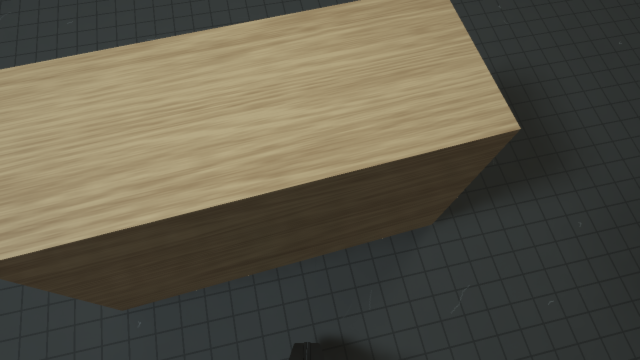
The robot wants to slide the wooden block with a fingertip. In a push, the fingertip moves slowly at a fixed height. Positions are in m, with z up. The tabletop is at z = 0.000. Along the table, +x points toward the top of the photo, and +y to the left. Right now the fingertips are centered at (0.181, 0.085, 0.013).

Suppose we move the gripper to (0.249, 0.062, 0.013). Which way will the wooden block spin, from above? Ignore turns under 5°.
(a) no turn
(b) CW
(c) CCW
c

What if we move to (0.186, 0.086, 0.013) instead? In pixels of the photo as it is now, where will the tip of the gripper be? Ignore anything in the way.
(306, 335)

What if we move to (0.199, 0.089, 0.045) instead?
(296, 296)
